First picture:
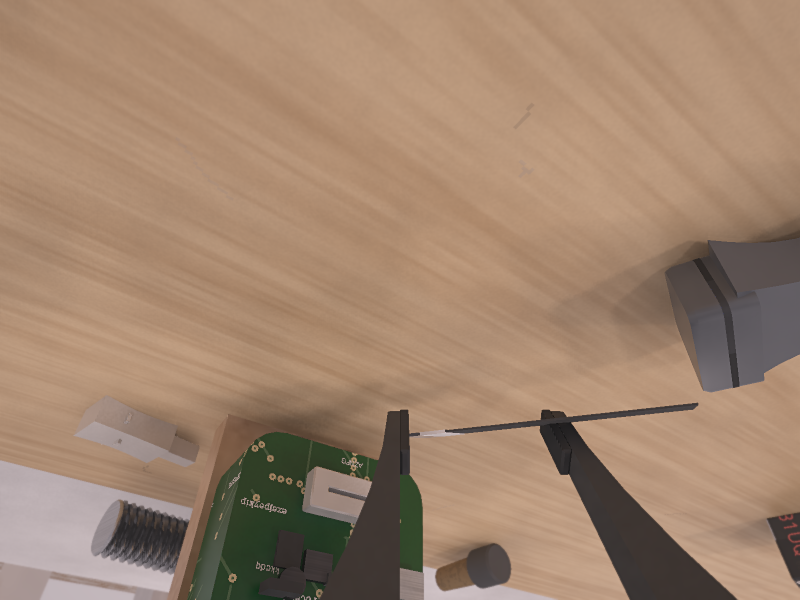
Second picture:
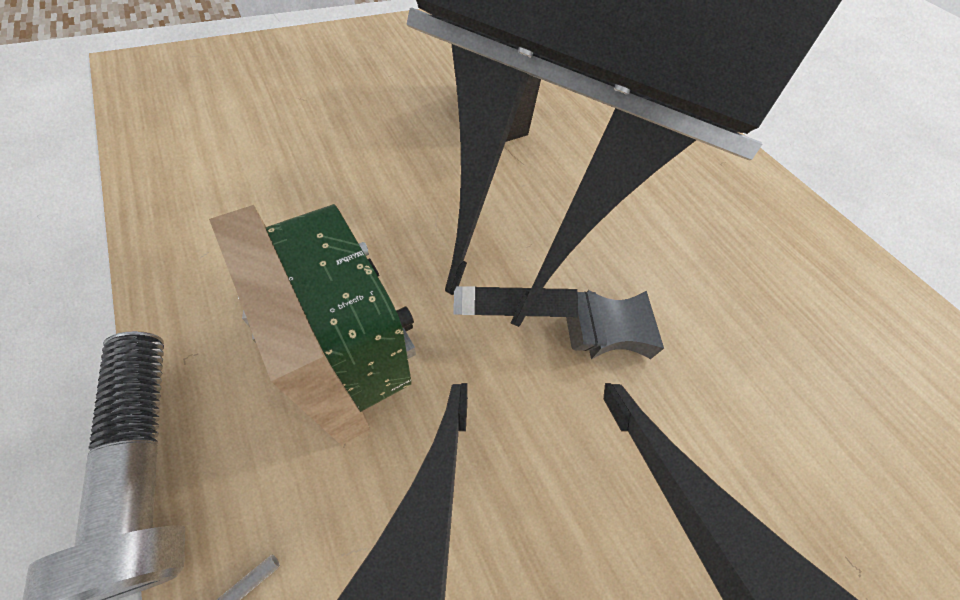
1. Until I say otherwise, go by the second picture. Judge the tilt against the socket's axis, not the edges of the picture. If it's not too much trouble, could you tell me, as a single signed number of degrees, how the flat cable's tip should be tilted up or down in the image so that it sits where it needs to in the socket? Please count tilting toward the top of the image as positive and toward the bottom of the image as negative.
-27°
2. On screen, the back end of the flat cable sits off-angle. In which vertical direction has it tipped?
Down
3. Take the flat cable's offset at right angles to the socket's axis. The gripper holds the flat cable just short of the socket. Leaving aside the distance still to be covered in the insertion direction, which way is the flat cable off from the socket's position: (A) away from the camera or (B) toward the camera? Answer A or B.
A
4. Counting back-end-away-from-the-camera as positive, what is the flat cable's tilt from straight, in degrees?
-21 degrees
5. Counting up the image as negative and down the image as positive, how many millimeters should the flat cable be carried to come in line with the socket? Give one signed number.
-1.7 mm
